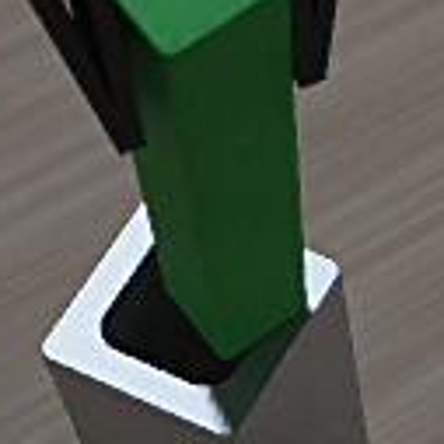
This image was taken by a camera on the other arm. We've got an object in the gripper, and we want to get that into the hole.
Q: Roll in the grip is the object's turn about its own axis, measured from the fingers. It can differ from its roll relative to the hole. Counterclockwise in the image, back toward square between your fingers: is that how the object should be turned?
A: No
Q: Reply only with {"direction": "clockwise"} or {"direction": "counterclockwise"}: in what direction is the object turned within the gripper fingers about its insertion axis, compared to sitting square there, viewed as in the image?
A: {"direction": "counterclockwise"}
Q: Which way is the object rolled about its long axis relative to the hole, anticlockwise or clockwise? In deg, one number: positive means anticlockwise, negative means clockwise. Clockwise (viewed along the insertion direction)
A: -24.4
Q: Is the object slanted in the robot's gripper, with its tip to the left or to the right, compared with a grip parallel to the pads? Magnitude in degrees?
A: right, 0.9°
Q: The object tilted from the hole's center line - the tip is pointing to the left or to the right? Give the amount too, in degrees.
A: left, 1.6°
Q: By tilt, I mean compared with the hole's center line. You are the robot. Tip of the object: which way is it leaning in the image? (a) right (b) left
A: b
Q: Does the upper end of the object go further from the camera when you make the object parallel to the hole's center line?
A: yes
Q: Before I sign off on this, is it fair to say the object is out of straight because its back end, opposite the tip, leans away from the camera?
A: No
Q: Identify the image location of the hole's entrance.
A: (192,308)
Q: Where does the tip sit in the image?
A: (236,292)
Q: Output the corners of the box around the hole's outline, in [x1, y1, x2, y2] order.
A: [86, 223, 295, 396]
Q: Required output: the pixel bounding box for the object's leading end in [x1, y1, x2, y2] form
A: [160, 223, 311, 364]
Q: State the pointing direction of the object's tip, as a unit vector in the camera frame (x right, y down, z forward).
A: [-0.09, 0.30, 0.95]
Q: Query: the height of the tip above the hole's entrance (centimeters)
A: 0.2 cm
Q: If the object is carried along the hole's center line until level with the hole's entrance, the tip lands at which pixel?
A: (238,300)
